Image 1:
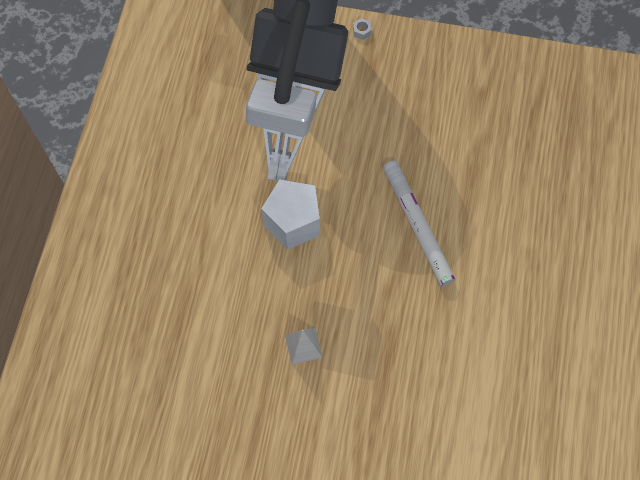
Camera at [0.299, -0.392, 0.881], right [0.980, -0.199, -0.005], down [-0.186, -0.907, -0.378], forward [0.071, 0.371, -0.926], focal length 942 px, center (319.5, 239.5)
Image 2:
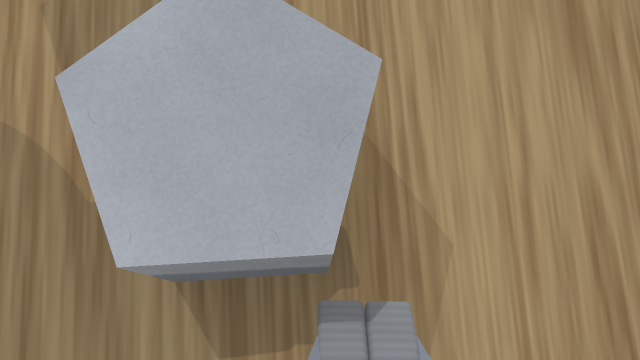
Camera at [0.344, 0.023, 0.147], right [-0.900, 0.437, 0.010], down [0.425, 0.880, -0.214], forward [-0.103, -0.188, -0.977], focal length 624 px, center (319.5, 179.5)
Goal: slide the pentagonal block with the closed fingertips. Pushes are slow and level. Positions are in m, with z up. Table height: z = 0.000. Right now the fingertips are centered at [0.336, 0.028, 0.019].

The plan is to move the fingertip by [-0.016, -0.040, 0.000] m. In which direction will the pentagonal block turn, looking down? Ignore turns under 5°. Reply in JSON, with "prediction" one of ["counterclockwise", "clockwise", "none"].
{"prediction": "counterclockwise"}

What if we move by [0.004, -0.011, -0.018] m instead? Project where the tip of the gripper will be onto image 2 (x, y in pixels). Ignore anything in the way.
[319, 284]
